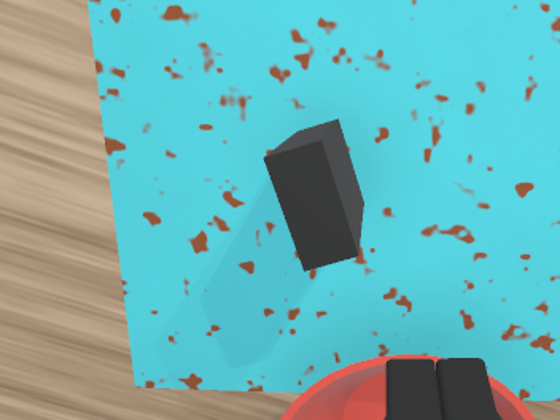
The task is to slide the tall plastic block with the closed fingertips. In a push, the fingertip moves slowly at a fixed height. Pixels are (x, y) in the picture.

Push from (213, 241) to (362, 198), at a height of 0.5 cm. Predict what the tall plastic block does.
It slides, and turns counterclockwise by about 60° (seen from above).
